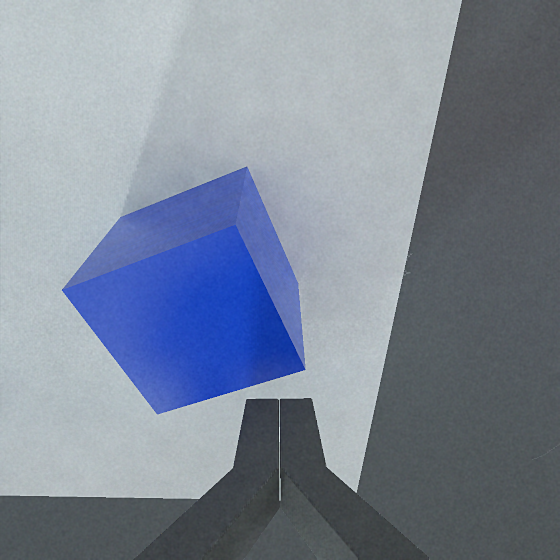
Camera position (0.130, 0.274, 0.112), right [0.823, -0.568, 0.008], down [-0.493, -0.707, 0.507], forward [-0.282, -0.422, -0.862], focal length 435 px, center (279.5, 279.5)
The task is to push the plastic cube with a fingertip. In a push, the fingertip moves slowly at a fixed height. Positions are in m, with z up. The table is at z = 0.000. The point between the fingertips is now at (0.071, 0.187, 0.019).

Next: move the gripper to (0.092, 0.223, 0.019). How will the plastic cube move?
It slides, and turns counterclockwise by about 15° (seen from above).

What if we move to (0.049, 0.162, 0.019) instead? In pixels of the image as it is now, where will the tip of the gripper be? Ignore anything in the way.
(267, 487)

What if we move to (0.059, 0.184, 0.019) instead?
(253, 439)
